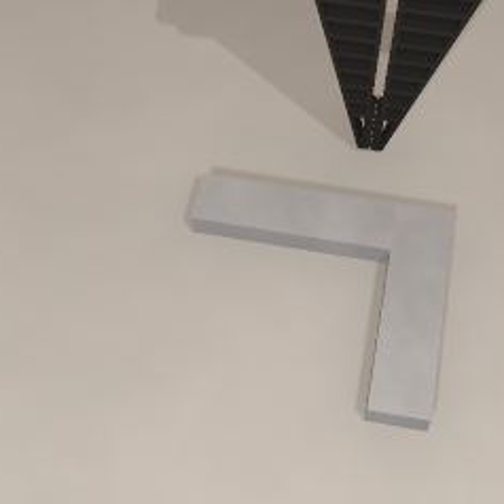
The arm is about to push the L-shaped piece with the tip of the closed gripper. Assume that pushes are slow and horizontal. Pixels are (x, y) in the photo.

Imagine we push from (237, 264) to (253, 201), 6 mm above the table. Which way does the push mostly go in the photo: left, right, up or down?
up

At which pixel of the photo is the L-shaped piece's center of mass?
(355, 266)

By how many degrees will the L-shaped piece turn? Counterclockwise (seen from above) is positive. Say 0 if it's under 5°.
-16
